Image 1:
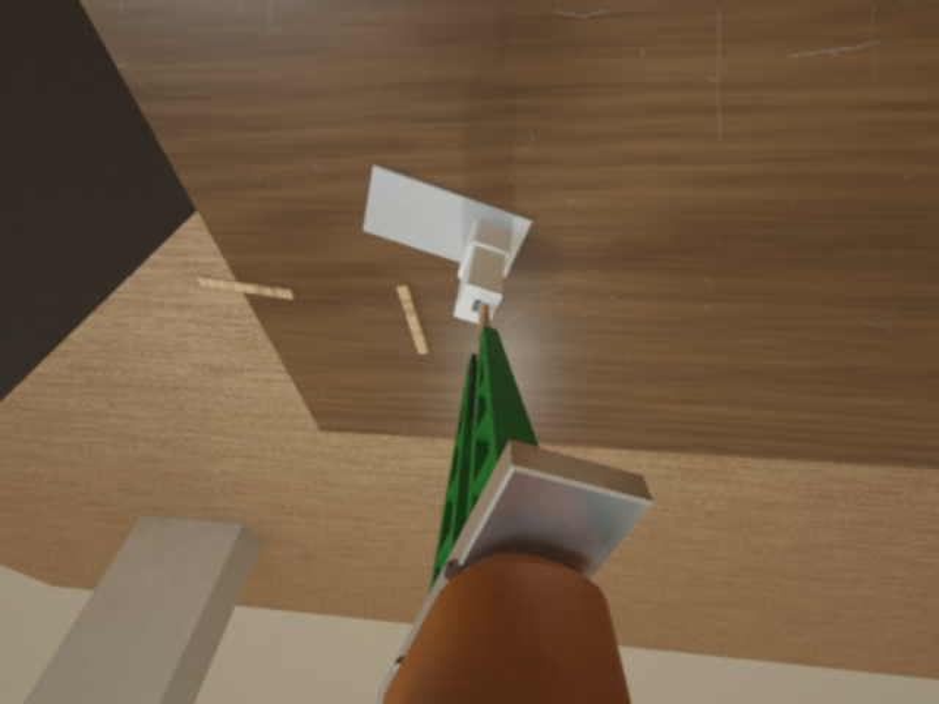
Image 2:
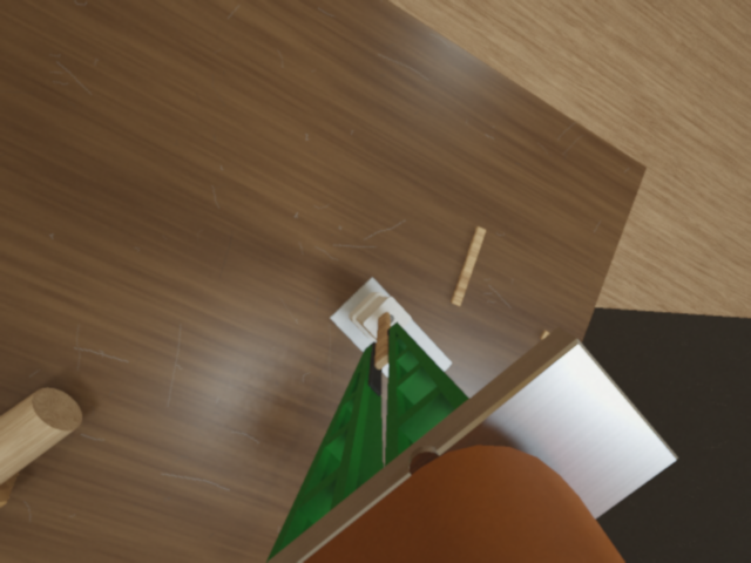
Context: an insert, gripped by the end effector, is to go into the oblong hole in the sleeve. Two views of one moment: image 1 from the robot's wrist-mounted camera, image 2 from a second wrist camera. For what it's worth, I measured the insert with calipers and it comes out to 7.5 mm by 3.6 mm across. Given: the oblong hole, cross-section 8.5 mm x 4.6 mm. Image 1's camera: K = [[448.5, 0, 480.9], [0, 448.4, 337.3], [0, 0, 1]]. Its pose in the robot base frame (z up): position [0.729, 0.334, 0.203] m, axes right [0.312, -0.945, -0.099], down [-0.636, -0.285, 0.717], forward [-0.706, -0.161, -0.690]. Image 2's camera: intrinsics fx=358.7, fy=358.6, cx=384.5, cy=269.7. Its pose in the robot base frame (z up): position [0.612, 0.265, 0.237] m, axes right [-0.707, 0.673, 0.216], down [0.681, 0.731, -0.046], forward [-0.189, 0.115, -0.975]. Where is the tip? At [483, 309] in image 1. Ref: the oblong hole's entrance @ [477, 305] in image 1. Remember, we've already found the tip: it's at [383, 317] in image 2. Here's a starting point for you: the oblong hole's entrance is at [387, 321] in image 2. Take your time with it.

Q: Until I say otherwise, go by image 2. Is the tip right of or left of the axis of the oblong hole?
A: Left
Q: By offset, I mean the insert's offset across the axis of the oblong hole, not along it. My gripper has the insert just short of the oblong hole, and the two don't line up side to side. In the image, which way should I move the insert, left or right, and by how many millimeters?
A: Right, 2.3 mm
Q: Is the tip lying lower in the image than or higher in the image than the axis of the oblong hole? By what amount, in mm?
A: Higher, 2.3 mm
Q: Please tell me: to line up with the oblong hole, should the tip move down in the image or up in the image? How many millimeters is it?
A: Down, 2.3 mm
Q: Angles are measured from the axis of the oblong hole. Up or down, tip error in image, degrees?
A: Up 11°
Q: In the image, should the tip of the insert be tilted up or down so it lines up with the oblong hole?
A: down
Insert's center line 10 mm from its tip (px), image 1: [483, 319]
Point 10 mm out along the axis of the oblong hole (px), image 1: [474, 321]
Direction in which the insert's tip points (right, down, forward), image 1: [0.00, -0.50, 0.86]
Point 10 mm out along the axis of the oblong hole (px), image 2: [392, 323]
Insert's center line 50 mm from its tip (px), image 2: [383, 353]
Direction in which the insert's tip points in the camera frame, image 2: [0.00, -0.15, 0.99]
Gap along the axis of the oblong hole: 1.1 mm
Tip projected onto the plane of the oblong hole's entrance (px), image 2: [383, 316]
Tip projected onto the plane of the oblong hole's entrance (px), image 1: [484, 308]
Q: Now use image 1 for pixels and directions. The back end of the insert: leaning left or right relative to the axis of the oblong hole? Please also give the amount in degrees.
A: Right, 4 degrees
